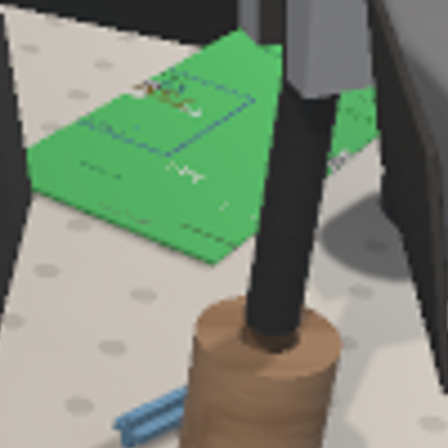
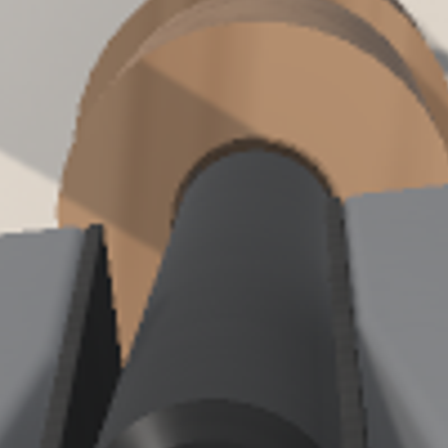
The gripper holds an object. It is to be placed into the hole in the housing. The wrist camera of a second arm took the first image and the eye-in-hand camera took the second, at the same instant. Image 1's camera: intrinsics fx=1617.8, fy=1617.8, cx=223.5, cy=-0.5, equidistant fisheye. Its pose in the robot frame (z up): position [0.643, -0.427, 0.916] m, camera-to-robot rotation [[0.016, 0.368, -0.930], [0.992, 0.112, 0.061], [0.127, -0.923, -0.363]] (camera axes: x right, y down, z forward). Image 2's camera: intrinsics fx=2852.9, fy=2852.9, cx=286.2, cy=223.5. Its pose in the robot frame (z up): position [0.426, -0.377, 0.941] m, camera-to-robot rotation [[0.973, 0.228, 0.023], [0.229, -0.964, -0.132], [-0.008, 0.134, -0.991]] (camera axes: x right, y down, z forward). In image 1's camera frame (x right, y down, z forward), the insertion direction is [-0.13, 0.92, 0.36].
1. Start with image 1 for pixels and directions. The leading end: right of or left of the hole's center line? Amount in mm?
0 mm
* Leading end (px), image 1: (270, 324)
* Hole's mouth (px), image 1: (268, 335)
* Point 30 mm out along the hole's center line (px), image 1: (296, 169)
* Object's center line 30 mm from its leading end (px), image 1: (298, 157)
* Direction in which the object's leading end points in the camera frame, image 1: [-0.13, 0.92, 0.36]
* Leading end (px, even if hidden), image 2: (256, 226)
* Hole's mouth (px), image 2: (258, 222)
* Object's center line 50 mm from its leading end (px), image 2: (233, 394)
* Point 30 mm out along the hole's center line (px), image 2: (246, 306)
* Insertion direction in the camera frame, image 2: [0.01, -0.13, 0.99]
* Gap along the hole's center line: 2 mm
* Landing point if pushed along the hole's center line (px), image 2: (256, 221)
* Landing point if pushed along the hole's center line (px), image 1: (269, 335)
